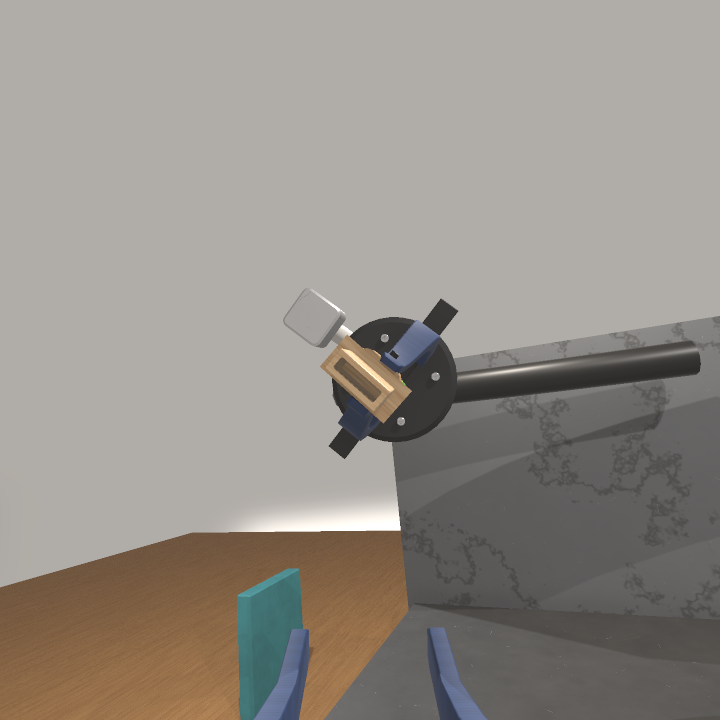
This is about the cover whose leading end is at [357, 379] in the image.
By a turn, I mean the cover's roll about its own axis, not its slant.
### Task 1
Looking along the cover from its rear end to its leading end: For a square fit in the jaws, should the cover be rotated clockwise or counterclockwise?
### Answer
clockwise
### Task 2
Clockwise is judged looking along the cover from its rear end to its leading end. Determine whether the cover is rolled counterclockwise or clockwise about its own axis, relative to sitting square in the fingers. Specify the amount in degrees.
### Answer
counterclockwise, 4 degrees
